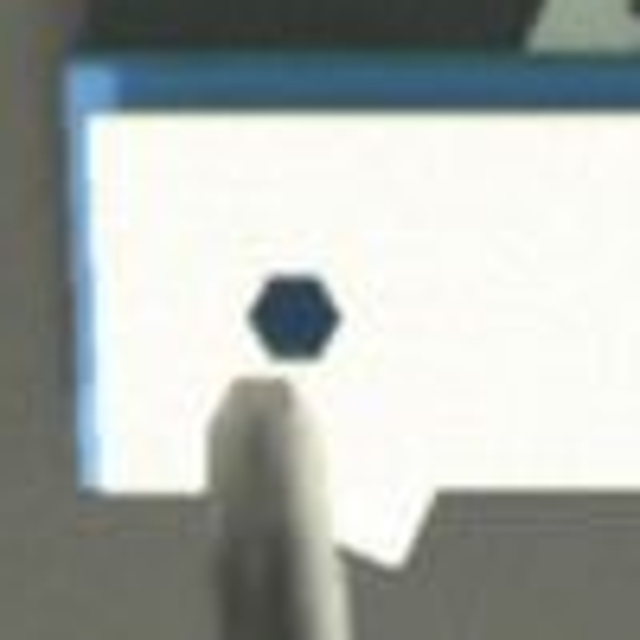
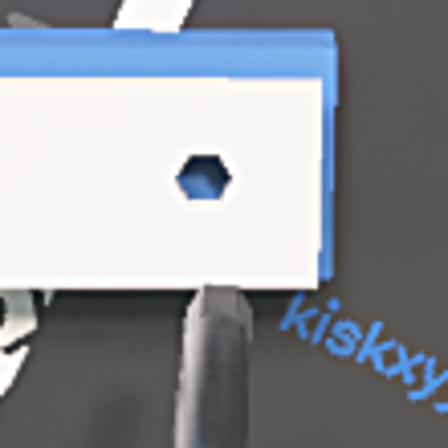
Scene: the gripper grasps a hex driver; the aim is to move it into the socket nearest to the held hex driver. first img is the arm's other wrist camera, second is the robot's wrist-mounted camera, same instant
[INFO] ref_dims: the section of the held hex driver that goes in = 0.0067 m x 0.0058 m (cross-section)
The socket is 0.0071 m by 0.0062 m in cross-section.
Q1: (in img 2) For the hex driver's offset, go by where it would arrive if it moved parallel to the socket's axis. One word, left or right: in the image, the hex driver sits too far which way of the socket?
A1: right

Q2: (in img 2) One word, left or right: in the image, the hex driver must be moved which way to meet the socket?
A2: left

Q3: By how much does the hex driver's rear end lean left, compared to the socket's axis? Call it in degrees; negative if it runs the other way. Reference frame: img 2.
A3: 3

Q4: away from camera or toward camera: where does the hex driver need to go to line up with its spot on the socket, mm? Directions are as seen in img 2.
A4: toward camera, 1.8 mm

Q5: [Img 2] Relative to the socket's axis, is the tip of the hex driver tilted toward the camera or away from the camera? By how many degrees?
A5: away, 1°
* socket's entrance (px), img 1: (294, 318)
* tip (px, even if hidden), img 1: (262, 422)
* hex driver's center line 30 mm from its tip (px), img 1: (275, 580)
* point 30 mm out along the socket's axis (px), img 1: (286, 428)
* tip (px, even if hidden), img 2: (220, 309)
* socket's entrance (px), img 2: (204, 180)
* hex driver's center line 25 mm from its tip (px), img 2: (212, 406)
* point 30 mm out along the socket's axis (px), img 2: (207, 274)
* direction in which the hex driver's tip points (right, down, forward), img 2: [0.05, -0.27, 0.96]
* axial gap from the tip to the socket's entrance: 3.55 cm
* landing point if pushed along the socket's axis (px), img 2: (214, 194)
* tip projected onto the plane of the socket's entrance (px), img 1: (275, 292)
